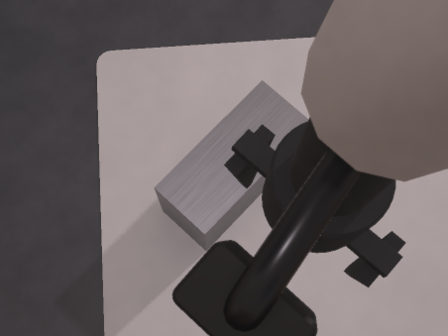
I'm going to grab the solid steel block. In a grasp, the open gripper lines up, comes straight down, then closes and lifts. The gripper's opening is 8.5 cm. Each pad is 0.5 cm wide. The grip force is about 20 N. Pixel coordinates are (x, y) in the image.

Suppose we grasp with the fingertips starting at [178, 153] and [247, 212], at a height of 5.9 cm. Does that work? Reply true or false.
false
